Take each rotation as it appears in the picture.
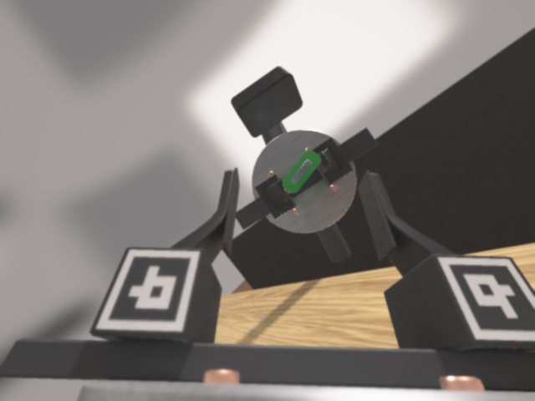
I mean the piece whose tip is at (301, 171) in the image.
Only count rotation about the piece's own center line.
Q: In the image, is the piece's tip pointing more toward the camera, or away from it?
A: Toward

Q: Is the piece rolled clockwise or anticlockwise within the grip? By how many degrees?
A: Anticlockwise, 19°
